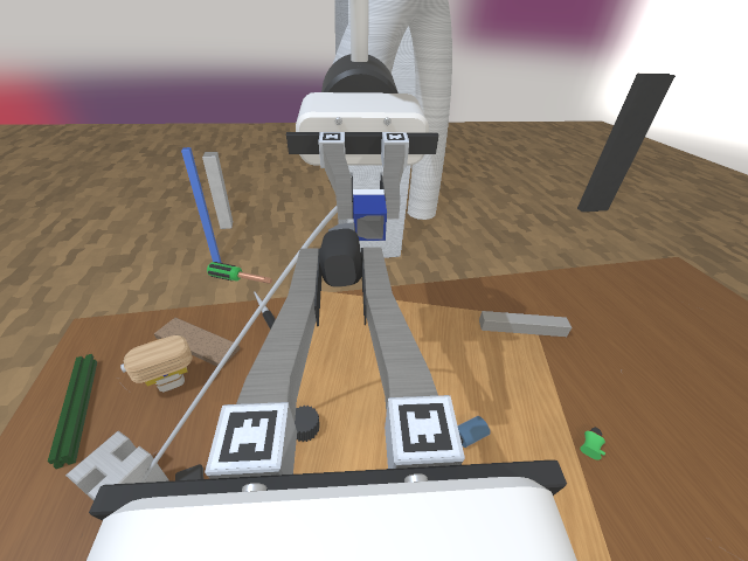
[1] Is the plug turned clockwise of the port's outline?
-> No.
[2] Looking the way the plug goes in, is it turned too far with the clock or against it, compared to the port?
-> Against it
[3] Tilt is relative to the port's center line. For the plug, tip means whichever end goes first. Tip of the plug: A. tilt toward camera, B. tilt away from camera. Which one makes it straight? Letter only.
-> A
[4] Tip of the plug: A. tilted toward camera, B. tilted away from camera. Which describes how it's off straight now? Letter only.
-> B
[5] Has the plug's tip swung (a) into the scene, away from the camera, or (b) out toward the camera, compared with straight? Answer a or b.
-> a
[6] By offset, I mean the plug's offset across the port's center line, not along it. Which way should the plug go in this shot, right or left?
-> It should go right.
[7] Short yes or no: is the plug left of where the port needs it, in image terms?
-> Yes
